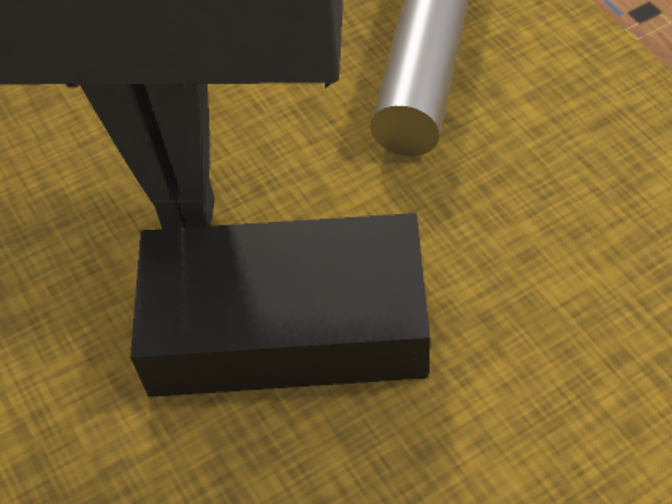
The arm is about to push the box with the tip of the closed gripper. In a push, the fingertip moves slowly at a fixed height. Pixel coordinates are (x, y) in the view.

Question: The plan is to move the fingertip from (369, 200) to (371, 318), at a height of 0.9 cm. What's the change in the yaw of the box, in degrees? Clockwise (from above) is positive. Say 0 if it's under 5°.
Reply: 36
